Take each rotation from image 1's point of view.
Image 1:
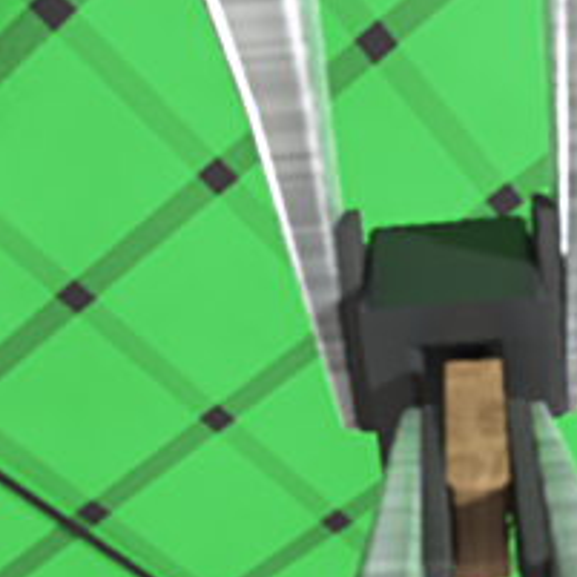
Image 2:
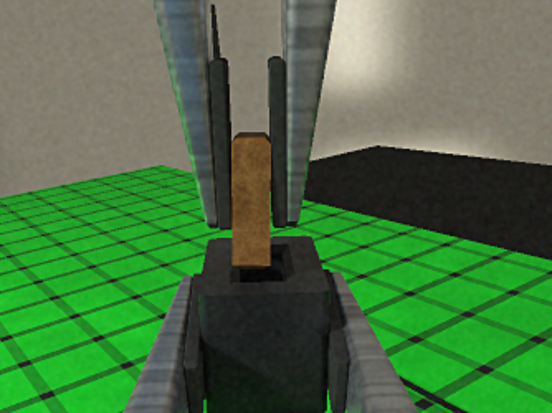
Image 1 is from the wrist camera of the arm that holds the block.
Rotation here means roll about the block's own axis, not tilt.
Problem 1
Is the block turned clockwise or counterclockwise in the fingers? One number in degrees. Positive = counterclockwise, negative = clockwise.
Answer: 0.0
